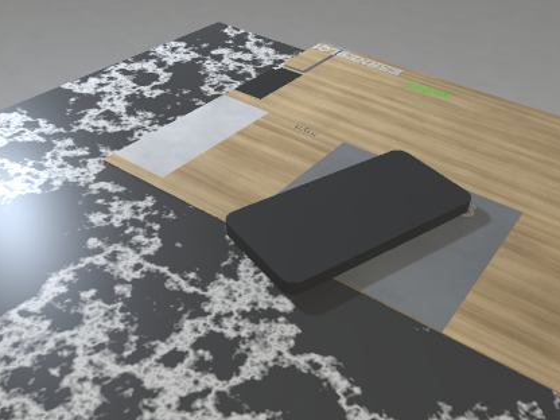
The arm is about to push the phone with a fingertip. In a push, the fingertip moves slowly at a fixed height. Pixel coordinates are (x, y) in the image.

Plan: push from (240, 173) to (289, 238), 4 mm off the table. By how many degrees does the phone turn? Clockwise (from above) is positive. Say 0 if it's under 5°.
-24

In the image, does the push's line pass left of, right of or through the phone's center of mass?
Left of it
